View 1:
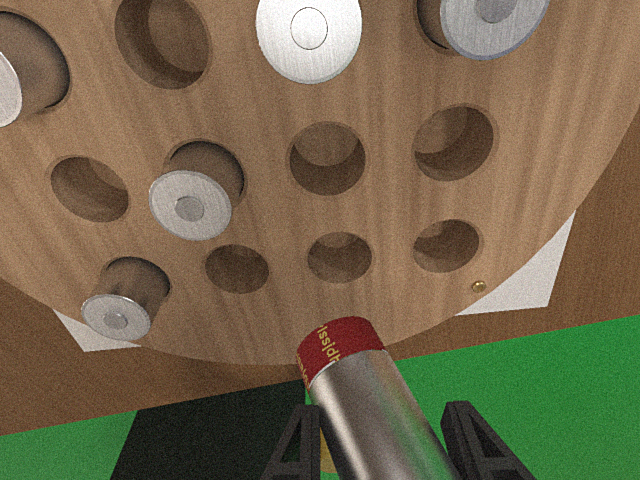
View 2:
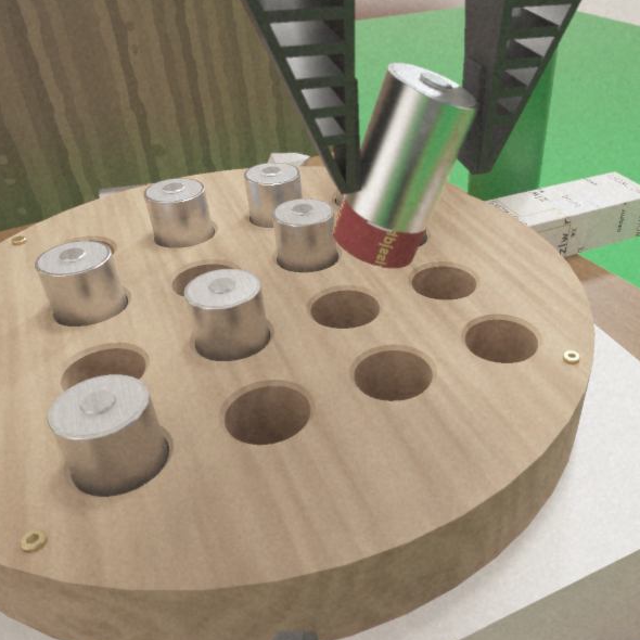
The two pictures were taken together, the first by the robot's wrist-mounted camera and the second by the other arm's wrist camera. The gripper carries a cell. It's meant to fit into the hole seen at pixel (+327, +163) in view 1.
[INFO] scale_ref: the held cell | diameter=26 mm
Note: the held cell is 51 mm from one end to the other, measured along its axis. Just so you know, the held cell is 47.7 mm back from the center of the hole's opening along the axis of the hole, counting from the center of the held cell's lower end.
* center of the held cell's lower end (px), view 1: x=334, y=343
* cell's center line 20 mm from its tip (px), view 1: x=362, y=402
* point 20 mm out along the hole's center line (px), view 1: x=329, y=189
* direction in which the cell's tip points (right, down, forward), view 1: [-0.35, -0.61, 0.71]
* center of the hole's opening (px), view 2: x=345, y=305
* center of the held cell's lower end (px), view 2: x=373, y=244
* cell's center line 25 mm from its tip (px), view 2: x=401, y=170
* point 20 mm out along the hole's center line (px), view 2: x=342, y=261
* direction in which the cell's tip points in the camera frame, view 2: [-0.37, 0.75, 0.55]
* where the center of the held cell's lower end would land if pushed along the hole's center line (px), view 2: x=377, y=365
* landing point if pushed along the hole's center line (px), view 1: x=329, y=252
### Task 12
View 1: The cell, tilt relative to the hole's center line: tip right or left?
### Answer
left
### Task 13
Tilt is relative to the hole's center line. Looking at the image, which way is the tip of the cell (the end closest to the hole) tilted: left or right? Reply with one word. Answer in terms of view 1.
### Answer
left
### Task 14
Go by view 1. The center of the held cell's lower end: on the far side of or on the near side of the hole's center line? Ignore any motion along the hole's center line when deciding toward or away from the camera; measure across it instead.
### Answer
far side
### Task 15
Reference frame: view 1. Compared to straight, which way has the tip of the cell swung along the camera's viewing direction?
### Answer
Toward the camera
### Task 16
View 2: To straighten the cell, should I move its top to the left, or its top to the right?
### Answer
Top to the left
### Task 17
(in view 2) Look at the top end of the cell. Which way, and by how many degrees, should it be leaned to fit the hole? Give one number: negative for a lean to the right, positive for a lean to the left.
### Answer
+21°
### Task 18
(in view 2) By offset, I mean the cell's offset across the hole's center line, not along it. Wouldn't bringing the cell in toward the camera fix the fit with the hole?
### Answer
No
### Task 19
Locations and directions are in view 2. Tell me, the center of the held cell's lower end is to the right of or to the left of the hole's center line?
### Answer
right
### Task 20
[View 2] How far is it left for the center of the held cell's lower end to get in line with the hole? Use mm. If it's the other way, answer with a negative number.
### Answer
+10.6
